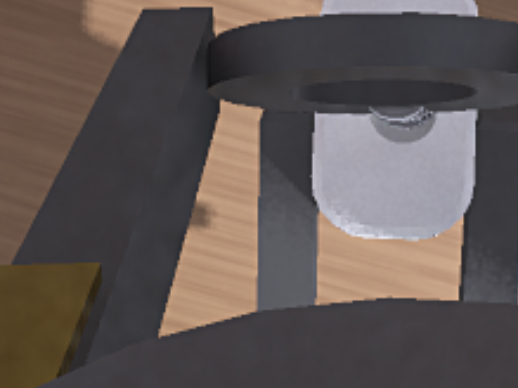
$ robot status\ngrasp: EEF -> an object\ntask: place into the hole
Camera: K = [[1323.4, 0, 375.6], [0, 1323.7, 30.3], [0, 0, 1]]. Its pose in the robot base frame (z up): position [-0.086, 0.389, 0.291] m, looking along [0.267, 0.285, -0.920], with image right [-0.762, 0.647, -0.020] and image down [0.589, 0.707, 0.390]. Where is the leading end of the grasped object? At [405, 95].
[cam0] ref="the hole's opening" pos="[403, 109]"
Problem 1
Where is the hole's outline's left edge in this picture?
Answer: [369, 109]
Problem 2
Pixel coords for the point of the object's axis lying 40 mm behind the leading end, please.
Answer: [363, 48]
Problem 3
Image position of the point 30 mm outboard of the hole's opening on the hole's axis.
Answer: [406, 82]
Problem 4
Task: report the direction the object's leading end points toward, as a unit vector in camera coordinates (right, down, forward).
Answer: [0.14, 0.18, 0.97]
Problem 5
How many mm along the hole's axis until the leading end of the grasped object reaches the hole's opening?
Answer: Hard to tell from nearly end-on: roughly 4 to 25 mm. A side view would settle it.
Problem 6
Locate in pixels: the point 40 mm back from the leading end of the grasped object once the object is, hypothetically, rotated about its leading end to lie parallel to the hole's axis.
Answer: [410, 49]
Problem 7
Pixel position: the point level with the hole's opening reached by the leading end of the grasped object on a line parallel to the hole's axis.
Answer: [404, 108]
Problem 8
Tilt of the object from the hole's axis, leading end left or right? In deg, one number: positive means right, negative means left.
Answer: 8
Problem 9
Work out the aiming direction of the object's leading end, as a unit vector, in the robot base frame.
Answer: [0.26, 0.50, -0.83]
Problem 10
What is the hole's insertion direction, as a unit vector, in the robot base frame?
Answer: [0.36, 0.41, -0.84]
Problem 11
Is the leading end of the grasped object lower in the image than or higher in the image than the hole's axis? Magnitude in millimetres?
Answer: 0 mm
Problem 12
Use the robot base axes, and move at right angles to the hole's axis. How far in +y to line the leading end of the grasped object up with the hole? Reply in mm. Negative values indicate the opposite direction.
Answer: 0
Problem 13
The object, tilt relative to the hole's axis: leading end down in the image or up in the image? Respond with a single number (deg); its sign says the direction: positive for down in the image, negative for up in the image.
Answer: 0
